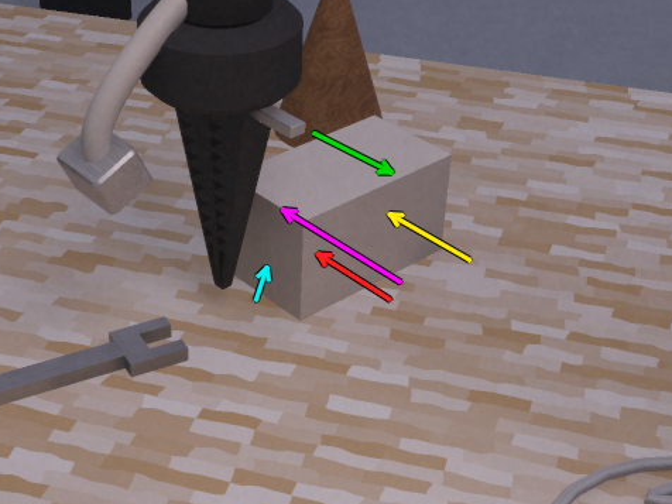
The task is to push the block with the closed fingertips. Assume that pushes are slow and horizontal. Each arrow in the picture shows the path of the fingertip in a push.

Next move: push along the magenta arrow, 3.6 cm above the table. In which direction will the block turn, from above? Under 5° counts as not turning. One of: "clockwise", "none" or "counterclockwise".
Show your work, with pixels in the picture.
The push goes from (400, 282) to (283, 210).
In the picture, it goes mostly left.
The center of mass is at (338, 213). Projected to the push's height, it's at (339, 206).
The push's line passes below the center of mass.
Pushing left, below the center of mass, turns it clockwise.
Answer: clockwise
